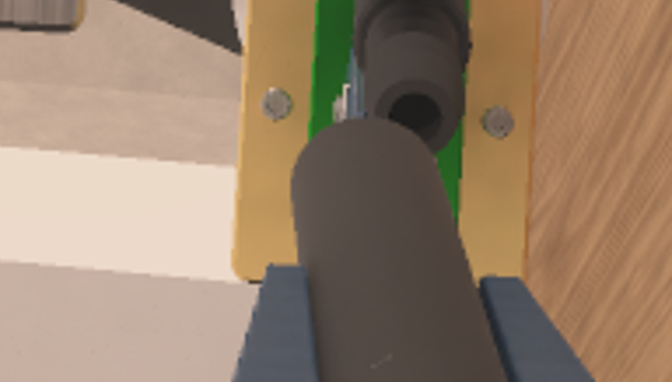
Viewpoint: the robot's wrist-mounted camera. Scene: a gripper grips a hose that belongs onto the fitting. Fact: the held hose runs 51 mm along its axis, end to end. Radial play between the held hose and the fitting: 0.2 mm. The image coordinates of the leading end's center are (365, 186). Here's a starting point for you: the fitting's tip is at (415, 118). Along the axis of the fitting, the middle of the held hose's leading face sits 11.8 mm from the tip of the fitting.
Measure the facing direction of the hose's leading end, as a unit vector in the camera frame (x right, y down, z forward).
[0.06, -0.19, 0.98]
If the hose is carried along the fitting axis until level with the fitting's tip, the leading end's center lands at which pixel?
(366, 148)
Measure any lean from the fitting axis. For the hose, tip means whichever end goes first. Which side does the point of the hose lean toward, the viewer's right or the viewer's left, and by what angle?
The viewer's left, 5°
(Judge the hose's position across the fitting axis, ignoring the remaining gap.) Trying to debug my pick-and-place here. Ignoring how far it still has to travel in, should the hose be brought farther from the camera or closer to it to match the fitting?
Closer
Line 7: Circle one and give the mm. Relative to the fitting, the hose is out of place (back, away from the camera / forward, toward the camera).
Back, away from the camera, 3 mm
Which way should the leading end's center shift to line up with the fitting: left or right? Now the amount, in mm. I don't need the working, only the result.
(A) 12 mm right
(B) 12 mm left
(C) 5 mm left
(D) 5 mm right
D
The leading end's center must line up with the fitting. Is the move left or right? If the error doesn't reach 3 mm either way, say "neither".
right
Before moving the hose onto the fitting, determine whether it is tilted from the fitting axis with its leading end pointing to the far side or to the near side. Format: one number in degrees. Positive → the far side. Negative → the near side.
-4
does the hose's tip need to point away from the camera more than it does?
yes
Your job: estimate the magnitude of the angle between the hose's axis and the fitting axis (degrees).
7°
